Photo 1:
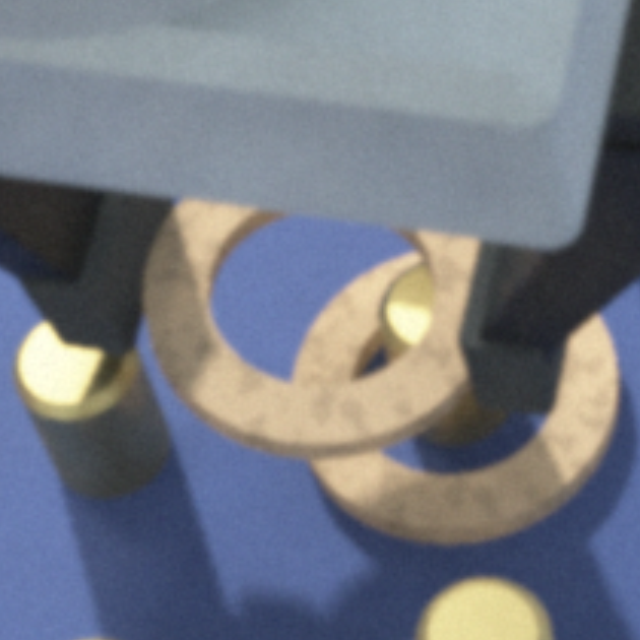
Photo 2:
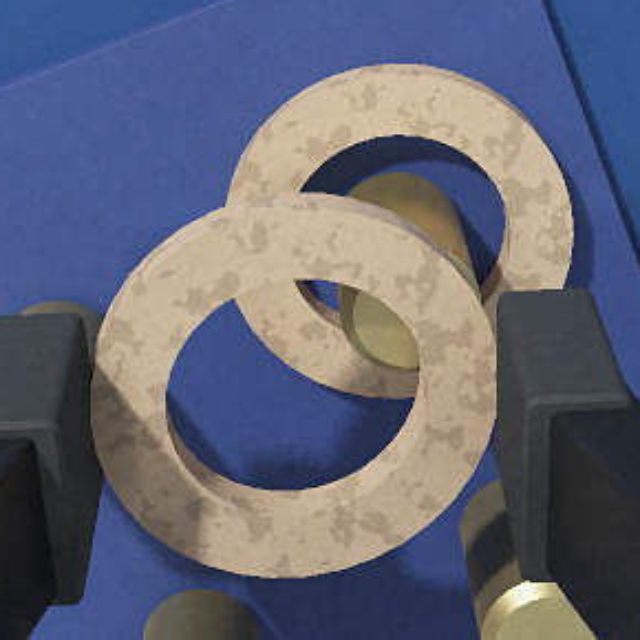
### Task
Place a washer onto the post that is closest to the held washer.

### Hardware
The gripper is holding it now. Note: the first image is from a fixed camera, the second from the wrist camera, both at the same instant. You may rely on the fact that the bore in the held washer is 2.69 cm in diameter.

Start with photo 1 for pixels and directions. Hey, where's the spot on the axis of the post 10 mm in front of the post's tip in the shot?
(430, 259)

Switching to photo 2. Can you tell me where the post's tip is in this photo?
(411, 314)

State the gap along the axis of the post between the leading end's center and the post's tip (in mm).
3.8

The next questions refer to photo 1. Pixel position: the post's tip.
(439, 303)

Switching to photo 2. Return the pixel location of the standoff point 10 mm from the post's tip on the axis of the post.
(420, 360)

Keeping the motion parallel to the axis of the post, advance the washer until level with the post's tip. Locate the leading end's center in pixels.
(293, 360)

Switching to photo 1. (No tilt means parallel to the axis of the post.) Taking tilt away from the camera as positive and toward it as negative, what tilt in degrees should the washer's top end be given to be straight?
+3°

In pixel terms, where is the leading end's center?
(323, 305)

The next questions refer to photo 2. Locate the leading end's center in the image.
(293, 378)

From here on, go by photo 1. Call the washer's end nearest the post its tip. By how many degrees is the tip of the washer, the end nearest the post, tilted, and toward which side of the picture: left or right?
5° to the left

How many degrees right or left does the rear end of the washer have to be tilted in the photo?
5° left.

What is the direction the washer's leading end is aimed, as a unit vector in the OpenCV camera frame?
[-0.08, 0.51, 0.86]

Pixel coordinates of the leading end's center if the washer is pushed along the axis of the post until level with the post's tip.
(328, 322)

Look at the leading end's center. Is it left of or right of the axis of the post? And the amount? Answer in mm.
13.6 mm left

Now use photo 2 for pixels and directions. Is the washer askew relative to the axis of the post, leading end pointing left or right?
left

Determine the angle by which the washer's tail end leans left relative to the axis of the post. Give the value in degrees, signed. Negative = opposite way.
-6

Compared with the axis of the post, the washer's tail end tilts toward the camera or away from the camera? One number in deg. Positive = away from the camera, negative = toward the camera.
1
